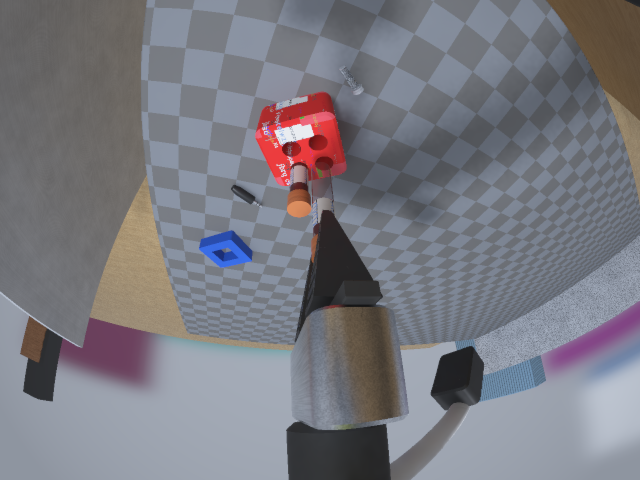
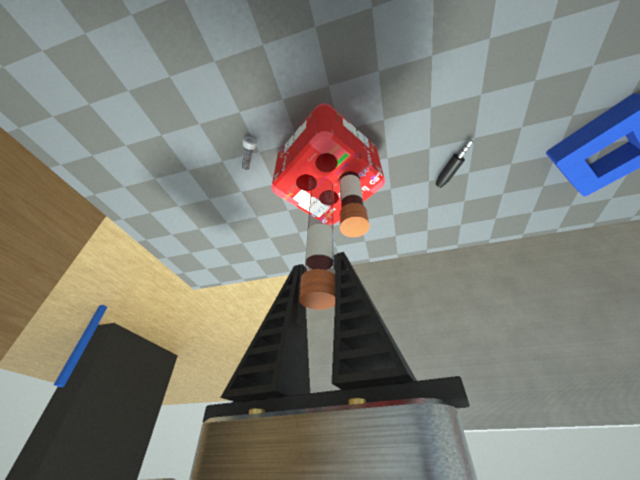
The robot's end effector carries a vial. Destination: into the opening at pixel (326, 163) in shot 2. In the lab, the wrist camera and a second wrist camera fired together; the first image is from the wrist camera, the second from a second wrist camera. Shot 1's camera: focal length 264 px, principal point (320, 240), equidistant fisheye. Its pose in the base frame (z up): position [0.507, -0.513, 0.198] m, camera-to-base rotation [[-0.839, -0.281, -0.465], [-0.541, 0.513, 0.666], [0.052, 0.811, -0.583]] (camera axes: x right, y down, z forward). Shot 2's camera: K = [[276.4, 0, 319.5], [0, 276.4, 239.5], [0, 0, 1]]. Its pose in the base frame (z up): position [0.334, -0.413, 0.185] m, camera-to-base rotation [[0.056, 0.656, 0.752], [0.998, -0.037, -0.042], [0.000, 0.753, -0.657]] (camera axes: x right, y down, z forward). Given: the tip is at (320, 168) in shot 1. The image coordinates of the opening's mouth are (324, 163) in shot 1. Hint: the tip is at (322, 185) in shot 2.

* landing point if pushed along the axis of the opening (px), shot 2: (321, 171)
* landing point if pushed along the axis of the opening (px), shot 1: (319, 157)
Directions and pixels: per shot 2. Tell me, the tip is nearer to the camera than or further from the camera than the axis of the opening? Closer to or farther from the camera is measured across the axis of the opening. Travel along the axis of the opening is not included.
further
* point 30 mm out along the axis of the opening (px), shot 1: (327, 190)
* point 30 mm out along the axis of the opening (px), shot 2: (327, 194)
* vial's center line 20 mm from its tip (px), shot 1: (321, 187)
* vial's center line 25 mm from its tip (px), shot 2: (321, 215)
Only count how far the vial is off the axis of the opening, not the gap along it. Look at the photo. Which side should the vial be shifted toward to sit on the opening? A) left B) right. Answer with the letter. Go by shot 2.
B
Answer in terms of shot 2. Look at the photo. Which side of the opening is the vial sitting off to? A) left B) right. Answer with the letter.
A
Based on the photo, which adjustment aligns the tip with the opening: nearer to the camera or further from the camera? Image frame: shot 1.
further
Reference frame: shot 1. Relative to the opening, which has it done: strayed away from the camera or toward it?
toward
